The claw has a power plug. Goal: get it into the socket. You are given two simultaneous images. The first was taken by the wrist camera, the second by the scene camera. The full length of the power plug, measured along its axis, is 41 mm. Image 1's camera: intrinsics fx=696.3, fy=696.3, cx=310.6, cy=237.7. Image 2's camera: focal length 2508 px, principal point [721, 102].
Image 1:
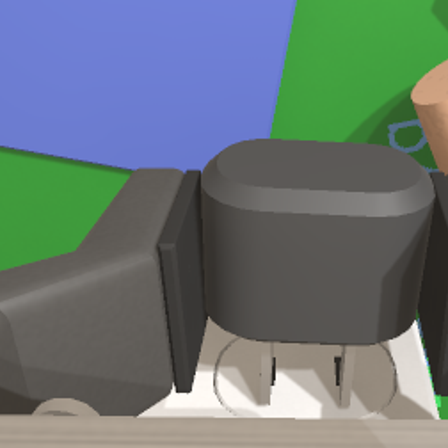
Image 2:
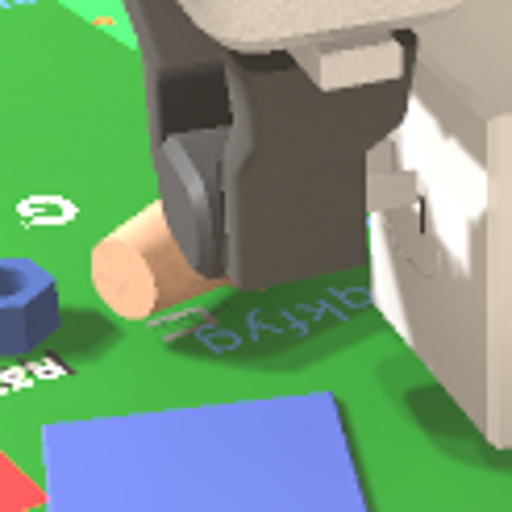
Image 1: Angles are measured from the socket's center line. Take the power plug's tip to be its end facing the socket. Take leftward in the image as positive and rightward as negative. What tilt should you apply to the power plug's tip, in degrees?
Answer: -2°
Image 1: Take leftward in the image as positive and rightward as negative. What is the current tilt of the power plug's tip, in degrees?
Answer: 2°
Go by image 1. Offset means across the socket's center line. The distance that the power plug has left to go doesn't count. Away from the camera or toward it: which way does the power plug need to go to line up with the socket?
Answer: away
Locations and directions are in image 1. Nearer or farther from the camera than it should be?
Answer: nearer
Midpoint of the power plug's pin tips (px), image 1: [305, 394]
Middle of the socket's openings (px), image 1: [305, 370]
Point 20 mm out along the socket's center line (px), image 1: [305, 273]
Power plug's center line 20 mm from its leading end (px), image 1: [311, 294]
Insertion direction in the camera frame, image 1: [-0.01, 0.86, 0.51]
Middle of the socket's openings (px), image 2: [408, 200]
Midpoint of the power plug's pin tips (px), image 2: [406, 170]
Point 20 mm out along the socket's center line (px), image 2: [302, 221]
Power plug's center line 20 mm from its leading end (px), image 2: [297, 188]
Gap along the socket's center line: 0.0 cm
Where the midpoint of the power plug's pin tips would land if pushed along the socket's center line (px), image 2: [408, 170]
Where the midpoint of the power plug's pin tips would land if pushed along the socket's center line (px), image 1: [305, 396]
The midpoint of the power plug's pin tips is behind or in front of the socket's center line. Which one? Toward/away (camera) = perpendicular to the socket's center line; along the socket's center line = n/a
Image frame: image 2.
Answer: In front
